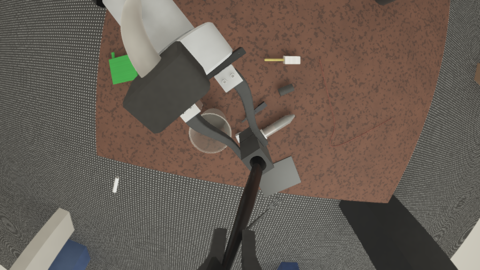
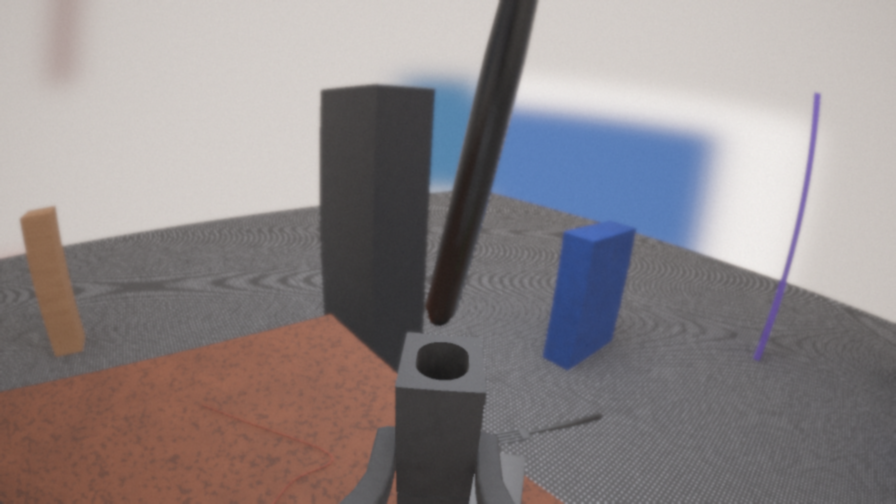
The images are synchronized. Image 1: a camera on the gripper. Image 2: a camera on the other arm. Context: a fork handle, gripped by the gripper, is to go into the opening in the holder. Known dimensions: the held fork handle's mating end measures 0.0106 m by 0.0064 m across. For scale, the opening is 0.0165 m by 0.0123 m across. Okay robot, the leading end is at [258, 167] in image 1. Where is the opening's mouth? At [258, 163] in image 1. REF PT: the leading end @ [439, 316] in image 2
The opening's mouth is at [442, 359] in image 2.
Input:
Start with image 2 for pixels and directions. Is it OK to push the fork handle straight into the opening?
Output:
No. Tilt the fork handle's back end 9° left and 11° to the far side, pivoting on its leading end. Twist it 10° counterclockwise, as seen from its back end. Move the fork handle 4.7 mm to the far side. Then guide it straight in.
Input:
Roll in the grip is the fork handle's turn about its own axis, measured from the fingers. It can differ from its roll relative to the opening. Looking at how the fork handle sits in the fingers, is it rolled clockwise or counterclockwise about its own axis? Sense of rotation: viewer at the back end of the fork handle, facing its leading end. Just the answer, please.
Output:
counterclockwise
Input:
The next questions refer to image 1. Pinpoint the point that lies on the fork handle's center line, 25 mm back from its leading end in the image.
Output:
[253, 182]
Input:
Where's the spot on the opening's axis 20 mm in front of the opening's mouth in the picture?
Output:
[260, 176]
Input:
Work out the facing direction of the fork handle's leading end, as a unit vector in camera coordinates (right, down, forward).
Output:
[0.21, -0.28, 0.94]
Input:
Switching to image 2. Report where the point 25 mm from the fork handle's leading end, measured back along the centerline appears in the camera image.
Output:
[467, 208]
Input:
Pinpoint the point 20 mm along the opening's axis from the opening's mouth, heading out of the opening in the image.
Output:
[448, 281]
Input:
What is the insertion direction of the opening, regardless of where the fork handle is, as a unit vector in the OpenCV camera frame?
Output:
[-0.06, 0.95, 0.31]
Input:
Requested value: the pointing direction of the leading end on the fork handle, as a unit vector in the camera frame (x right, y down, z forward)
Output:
[-0.20, 0.85, 0.49]
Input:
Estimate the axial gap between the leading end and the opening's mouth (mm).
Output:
13.8
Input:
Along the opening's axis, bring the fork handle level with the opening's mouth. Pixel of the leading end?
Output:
[436, 371]
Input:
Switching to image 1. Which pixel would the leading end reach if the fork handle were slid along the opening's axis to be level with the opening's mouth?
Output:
[256, 159]
